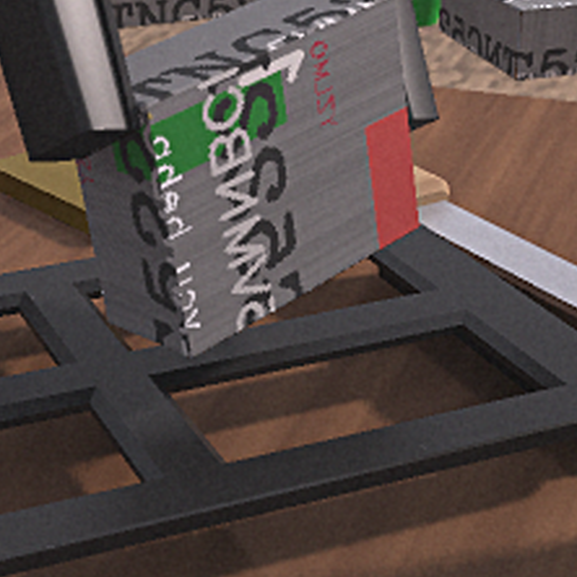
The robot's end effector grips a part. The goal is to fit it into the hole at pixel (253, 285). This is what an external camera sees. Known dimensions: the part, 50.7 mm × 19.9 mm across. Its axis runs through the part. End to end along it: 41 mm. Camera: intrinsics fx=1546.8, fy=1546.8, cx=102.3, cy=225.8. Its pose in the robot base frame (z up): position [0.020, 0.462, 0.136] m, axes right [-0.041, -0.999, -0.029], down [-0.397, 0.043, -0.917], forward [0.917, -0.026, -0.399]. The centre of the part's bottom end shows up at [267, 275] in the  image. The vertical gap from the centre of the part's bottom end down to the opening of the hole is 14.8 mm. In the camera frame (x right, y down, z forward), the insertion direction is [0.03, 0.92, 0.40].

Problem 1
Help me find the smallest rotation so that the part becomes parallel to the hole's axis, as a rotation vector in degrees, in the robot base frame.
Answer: [9, 0, 0]
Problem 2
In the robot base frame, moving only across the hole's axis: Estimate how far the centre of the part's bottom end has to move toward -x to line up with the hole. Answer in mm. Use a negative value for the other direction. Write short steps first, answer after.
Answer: Move to the right ≈ -2.4 mm, along [-0.14, -0.99, 0.00]
Move away from the viewer ≈ 26.8 mm, along [0.99, -0.14, 0.00]
x: -2.4 × -0.14 + 26.8 × 0.99 = 26.9 mm
=> -26.9
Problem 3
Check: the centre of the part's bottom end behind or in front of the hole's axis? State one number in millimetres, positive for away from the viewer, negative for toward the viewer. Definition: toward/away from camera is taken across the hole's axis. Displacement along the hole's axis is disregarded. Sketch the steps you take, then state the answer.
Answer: Leading end at [267, 275], hole at [253, 285]
Gap along the axis ≈ 14.8 mm
Pushed straight in, it lands at [266, 356]
Its miss has a component of 70.6 px toward the viewer
Scale that way ≈ 2.64 px/mm
Offset = 70.6 / 2.64 = 26.7 mm
=> -26.7
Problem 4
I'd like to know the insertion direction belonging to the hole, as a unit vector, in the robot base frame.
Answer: [0.00, 0.00, -1.00]
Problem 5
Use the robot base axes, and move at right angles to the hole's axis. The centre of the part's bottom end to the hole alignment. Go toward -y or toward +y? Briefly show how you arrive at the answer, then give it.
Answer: Move to the right ≈ -2.4 mm, along [-0.14, -0.99, 0.00]
Move away from the viewer ≈ 26.8 mm, along [0.99, -0.14, 0.00]
y: -2.4 × -0.99 + 26.8 × -0.14 = -1.4 mm
=> -y
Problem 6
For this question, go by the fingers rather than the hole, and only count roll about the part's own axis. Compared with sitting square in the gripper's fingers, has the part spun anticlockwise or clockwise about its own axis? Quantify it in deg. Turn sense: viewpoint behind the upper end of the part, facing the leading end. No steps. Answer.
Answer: Clockwise, 1 deg
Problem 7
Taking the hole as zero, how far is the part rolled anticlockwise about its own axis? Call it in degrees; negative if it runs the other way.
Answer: 19
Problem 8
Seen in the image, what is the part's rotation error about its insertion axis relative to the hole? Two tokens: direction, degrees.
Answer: anticlockwise 19
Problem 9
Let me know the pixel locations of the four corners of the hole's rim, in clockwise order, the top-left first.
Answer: [85, 285], [356, 235], [424, 286], [134, 344]
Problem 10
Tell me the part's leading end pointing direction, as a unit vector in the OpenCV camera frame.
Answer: [0.18, 0.90, 0.40]
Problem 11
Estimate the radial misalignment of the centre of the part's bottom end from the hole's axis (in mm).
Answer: 26.9 mm
